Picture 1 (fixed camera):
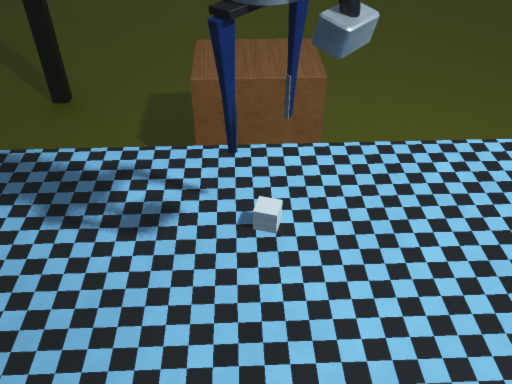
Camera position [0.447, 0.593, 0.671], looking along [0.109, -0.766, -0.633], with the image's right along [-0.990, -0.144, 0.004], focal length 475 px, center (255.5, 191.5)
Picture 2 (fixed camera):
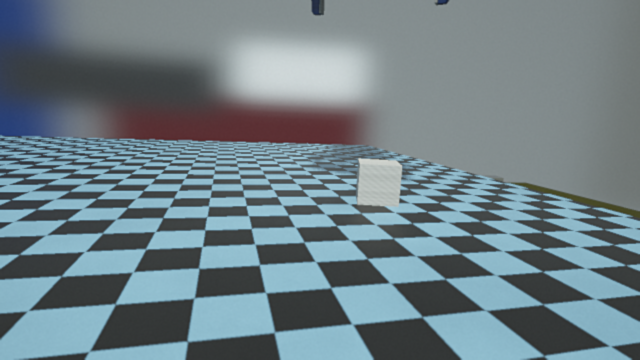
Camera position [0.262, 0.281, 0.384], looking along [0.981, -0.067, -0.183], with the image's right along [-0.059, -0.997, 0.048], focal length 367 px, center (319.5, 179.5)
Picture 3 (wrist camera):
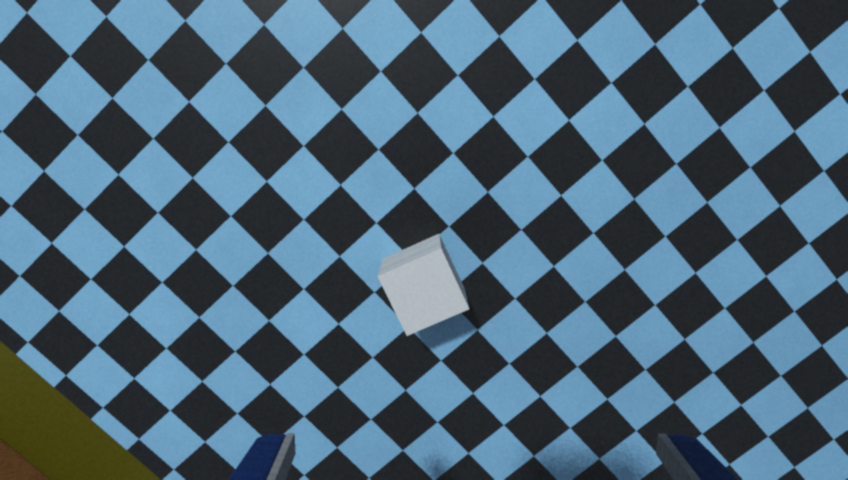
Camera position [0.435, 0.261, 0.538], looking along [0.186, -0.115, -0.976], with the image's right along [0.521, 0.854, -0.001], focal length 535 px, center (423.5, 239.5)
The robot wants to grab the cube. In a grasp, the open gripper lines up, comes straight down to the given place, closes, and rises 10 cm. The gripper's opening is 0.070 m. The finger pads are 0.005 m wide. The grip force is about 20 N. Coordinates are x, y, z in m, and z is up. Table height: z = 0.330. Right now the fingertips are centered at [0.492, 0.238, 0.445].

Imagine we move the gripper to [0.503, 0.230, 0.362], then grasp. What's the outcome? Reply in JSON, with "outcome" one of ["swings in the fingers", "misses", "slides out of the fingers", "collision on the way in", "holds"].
{"outcome": "misses"}

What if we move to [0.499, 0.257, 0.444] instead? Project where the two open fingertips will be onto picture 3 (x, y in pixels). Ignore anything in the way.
[396, 421] and [758, 422]

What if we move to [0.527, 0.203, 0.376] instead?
[318, 447] and [523, 447]

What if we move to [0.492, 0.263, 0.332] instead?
[415, 244] and [593, 245]

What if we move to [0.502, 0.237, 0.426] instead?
[335, 429] and [638, 430]

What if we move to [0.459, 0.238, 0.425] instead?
[232, 273] and [550, 273]

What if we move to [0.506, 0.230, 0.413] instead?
[329, 427] and [600, 427]
